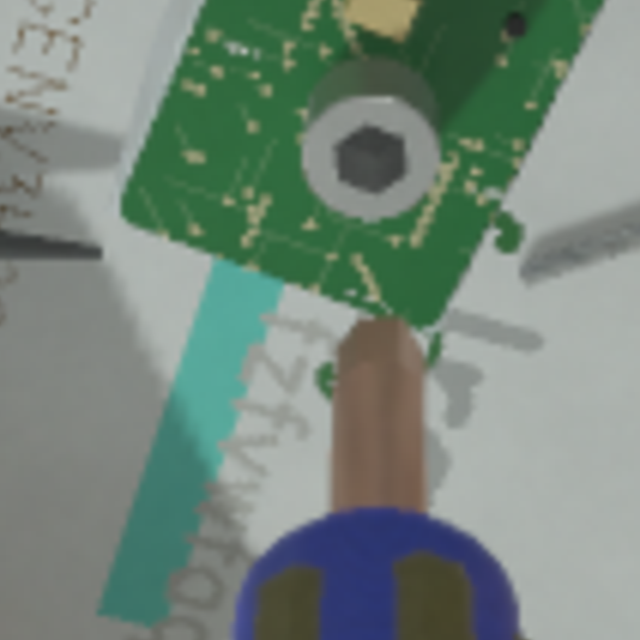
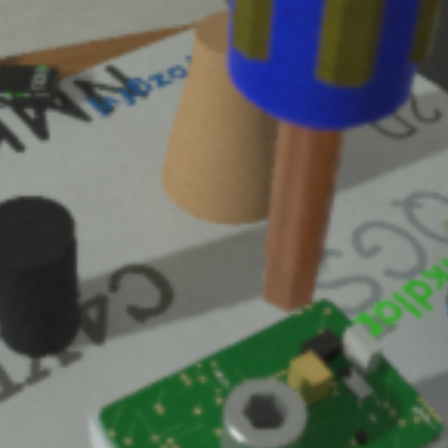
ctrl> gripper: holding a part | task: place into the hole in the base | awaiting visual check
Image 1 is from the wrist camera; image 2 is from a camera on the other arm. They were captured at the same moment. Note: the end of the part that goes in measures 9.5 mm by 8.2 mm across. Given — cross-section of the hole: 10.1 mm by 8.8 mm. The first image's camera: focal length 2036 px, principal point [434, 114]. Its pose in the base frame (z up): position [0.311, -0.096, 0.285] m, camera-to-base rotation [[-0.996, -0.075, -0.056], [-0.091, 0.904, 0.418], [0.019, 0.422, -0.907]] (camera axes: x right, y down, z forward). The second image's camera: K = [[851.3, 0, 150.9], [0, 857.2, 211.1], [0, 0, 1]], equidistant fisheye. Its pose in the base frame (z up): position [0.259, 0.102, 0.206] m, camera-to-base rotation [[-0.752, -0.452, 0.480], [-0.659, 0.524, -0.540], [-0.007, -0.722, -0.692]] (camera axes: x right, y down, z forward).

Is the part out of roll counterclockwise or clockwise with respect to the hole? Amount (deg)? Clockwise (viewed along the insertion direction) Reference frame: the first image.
counterclockwise, 23°
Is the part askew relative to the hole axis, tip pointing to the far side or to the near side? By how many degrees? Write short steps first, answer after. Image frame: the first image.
If it were straight, the part would be seen about 31° from end-on
It's seen about 32° from end-on
Its tail end leans 32 - 31 = 1° to the far side, so its tip points to the near side
Final answer: near side, 1°
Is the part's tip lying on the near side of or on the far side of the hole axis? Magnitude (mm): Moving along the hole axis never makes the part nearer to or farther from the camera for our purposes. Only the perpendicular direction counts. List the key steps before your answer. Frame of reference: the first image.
The first image: tip at [379, 348], hole at [371, 159]
The second image: tip at [287, 293], hole at [265, 411]
Let g be the gap along the axis, d the offset away from the first image's camera, and s the offset to the right in the first image
s ≈ 1.3 mm
In the first image it looks 20.1 mm out along the axis: 0.44 g + 0.9 d - 0.01 s = 20.1
In the second image it looks 19.9 mm out along the axis: 0.55 g - 0.76 d - 0.34 s = 19.9
Solving: g = 40.5 mm, d = 2.5 mm
Final answer: far side, 2.5 mm
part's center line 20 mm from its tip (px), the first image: [378, 456]
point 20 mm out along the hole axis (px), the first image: [369, 236]
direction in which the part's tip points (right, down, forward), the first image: [-0.02, -0.43, 0.90]
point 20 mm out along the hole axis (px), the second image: [276, 353]
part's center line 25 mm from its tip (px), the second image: [304, 181]
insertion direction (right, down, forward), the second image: [0.01, 0.72, 0.69]
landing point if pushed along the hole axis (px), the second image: [264, 422]
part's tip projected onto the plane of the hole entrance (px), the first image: [381, 177]
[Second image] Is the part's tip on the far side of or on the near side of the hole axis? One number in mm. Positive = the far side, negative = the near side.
-2.8
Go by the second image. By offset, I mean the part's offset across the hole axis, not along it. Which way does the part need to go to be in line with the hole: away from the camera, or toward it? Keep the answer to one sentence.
It needs to go away from the camera.
